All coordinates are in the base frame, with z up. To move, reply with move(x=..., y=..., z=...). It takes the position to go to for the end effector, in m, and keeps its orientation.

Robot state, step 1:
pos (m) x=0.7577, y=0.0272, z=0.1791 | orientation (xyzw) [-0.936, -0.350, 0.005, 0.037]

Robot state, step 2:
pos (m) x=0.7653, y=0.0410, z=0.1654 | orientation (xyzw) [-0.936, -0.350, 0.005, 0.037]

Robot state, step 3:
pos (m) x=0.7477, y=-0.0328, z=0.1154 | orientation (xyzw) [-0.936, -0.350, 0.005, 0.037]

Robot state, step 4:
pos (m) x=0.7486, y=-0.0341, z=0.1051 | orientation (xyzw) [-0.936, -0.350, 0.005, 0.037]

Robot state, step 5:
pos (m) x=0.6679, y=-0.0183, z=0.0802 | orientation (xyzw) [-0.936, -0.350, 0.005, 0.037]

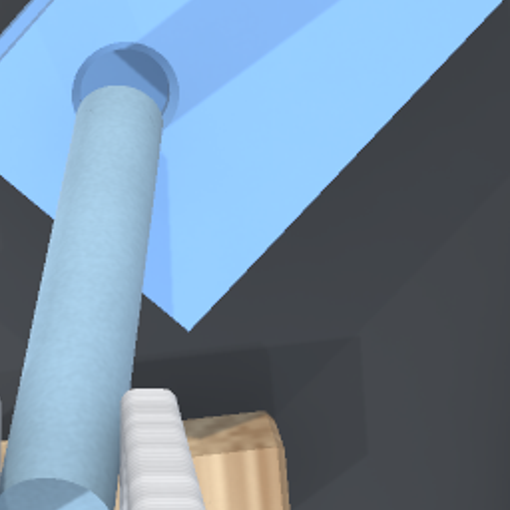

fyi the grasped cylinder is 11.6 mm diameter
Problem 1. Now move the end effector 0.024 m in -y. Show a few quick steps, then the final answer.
Now at x=0.6679, y=-0.0183, z=0.0802
Move by x=0.0000, y=-0.0240, z=0.0000
x: 0.6679 + 0.0000 = 0.6679
y: -0.0183 - 0.0240 = -0.0423
z: 0.0802 + 0.0000 = 0.0802
Answer: move(x=0.6679, y=-0.0423, z=0.0802)
